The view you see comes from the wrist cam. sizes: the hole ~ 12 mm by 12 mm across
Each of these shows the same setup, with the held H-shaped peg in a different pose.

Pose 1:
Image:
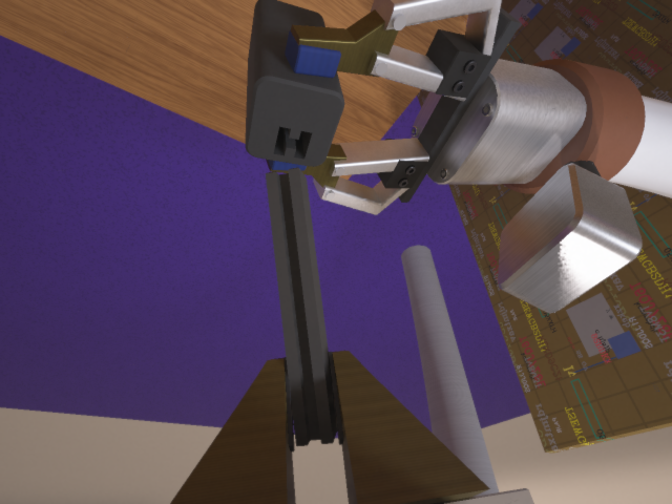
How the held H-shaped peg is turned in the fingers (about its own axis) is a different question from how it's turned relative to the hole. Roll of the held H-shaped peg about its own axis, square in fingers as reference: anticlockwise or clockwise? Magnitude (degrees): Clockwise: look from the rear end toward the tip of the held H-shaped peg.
Anticlockwise, 12 degrees
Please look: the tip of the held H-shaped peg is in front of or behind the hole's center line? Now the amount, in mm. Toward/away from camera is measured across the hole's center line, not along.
Behind, 1.9 mm
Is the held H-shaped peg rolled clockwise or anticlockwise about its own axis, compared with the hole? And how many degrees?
Anticlockwise, 29 degrees
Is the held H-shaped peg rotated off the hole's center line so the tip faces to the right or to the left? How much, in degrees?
Left, 2 degrees
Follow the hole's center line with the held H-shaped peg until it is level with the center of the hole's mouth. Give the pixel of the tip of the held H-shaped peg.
(284, 148)

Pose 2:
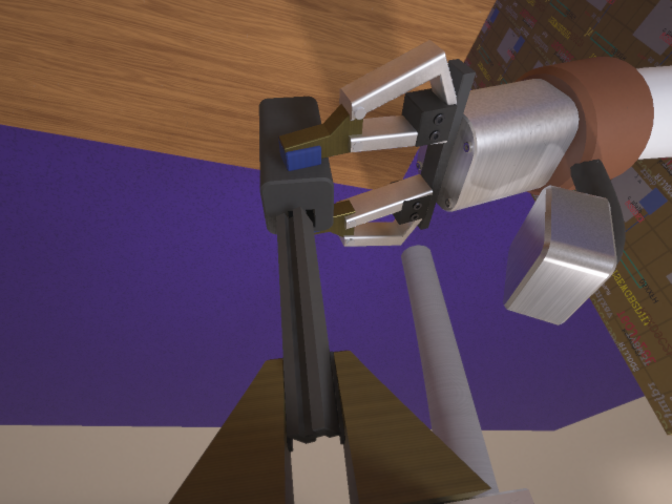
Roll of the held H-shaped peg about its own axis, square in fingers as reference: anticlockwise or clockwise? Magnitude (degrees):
Anticlockwise, 24 degrees
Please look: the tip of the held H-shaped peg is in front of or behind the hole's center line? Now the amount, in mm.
In front, 5.8 mm
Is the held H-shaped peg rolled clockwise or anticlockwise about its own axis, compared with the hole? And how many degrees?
Anticlockwise, 24 degrees
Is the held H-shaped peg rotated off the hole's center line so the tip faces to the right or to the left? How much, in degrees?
0 degrees
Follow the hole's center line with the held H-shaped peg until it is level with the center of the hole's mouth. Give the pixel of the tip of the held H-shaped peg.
(294, 211)
